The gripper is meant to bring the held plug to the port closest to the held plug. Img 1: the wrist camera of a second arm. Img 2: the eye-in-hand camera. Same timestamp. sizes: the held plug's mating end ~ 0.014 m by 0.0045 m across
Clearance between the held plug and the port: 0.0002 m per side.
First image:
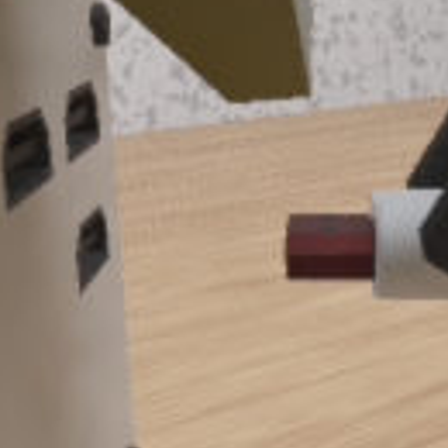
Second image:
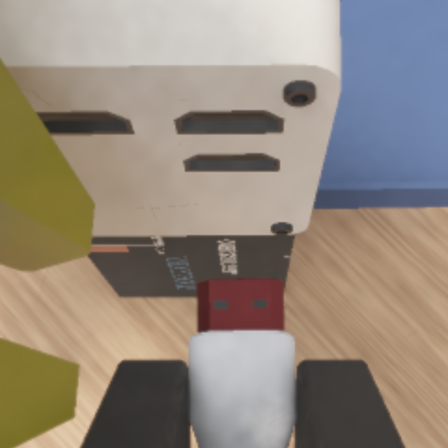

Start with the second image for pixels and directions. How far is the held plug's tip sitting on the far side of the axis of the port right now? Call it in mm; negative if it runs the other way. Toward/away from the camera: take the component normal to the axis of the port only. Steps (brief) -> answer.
The second image: tip at (240, 282), port at (231, 162)
The first image: tip at (286, 243), port at (92, 245)
Let g be the gap along the axis, d the offset away from the second image's camera, and s the offset to the right in the second image
s ≈ 1.4 mm
In the second image it looks 18.3 mm out along the axis: 0.9 g + 0.43 d = 18.3
In the first image it looks -0.2 mm across the axis (down is positive): 0.98 d - 0.2 s = -0.2
Solving: g = 20.3 mm, d = 0.1 mm
Answer: 0.1
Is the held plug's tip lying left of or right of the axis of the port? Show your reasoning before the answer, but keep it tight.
Tip at (240, 282), port at (231, 162)
Gap along the axis ≈ 20.2 mm
Pushed straight in, it lands at (240, 163)
Its miss has a component of 8.4 px right
Scale that way ≈ 6.04 px/mm
Offset = 8.4 / 6.04 = 1.4 mm
Answer: Right
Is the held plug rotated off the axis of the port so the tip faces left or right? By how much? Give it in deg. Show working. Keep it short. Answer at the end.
Tip at (240, 282)
20 mm back along its center line: (242, 404)
If it were straight, that would be at (239, 404)
The difference has a component of 2.8 px right
At about 6.31 px/mm, that's 2.8 / 6.31 = 0.4 mm
Its rear end leans asin(0.4 / 20) = 1° that way, so its tip points left
Answer: 1° left
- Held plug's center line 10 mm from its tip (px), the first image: (381, 243)
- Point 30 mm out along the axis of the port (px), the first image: (380, 245)
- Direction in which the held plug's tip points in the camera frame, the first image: [-1.00, 0.01, -0.01]
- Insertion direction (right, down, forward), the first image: [-1.00, 0.00, 0.01]
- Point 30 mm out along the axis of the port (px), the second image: (231, 341)
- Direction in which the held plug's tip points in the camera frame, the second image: [-0.02, -0.99, 0.12]
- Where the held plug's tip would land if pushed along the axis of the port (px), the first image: (95, 243)
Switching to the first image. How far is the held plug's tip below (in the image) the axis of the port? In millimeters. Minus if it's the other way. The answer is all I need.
-0.2
